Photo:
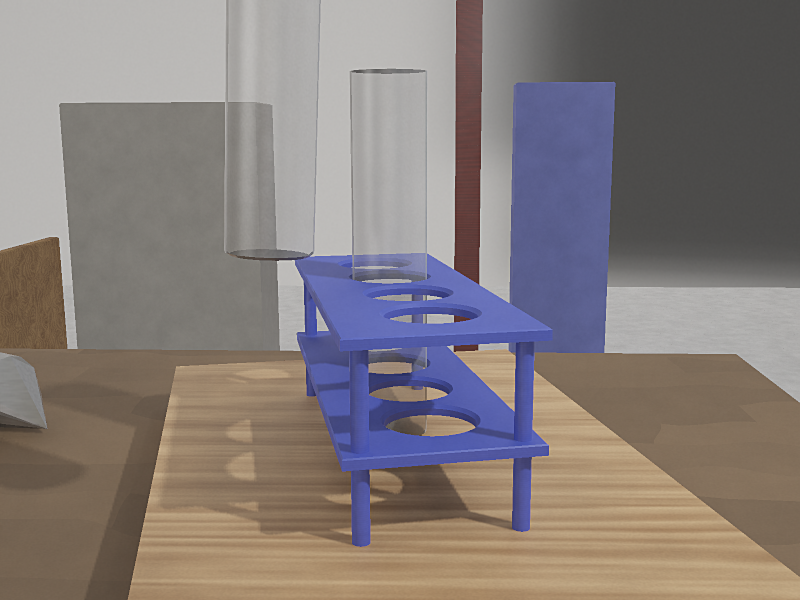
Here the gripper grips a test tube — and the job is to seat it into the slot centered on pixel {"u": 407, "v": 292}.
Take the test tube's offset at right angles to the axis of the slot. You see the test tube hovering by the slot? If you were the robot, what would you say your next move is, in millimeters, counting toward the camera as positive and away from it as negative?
-15.1 mm
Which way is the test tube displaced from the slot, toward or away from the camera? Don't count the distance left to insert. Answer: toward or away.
toward
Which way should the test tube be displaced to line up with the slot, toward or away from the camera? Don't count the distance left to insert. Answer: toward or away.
away
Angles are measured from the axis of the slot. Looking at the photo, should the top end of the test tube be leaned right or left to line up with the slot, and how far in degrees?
Left, 3°
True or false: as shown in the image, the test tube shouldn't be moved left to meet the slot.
True
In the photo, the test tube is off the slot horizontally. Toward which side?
The left side
